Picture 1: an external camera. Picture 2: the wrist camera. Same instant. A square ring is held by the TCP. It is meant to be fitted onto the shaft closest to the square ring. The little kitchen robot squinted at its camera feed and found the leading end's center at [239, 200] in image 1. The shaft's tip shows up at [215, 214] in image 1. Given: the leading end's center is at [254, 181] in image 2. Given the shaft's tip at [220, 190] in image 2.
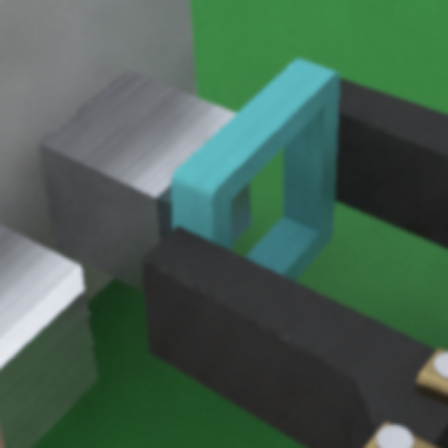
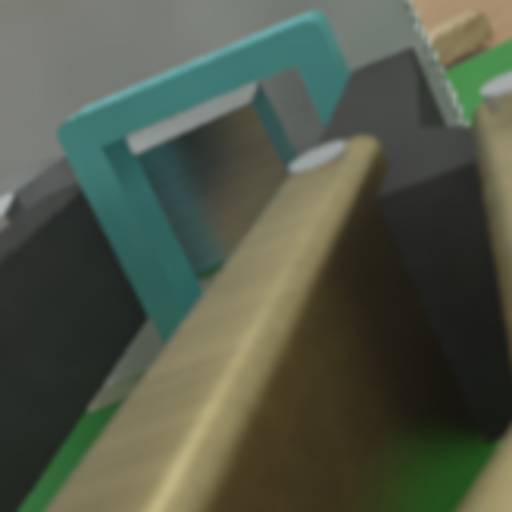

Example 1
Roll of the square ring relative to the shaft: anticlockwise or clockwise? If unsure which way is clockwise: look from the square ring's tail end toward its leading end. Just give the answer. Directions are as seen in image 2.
Clockwise
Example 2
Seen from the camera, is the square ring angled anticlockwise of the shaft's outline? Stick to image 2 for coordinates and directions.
No
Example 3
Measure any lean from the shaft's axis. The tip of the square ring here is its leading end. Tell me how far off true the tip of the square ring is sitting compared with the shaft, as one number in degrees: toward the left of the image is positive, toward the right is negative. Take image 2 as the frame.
2°
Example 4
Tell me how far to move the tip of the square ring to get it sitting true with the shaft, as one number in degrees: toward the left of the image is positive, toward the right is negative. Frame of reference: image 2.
-2°
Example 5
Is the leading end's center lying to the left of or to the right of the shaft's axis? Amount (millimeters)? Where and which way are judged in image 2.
Right, 5.2 mm
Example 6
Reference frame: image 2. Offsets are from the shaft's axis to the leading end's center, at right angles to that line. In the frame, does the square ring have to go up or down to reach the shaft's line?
It has to go down in the frame.
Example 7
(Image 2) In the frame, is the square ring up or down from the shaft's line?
It's up from the line in the frame.
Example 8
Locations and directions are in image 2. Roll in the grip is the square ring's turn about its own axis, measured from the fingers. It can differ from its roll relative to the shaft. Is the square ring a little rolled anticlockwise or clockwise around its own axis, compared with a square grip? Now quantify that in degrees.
0°
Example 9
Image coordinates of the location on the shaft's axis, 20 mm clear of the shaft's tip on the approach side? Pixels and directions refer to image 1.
[316, 261]
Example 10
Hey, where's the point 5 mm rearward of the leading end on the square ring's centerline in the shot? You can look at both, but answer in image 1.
[264, 211]
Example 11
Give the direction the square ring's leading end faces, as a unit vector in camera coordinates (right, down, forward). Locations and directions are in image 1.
[-0.83, -0.30, 0.47]
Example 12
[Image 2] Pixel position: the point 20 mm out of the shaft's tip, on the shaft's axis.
[177, 251]
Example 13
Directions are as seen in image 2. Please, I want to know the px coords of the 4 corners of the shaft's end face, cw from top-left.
[128, 156], [250, 101], [312, 224], [192, 274]
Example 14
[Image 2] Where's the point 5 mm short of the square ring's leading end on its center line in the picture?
[247, 194]
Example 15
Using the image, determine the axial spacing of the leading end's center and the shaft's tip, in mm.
1.0 mm
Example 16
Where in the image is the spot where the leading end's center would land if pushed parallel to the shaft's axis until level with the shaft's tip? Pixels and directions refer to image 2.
[255, 178]
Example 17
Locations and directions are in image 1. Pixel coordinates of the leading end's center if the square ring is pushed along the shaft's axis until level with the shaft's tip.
[234, 198]
